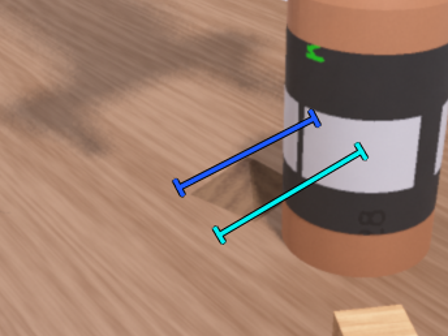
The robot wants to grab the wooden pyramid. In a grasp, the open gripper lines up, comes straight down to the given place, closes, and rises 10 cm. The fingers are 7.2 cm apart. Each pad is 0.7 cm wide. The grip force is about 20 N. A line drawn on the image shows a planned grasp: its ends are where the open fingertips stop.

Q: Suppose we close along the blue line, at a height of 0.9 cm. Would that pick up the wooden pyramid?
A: No.
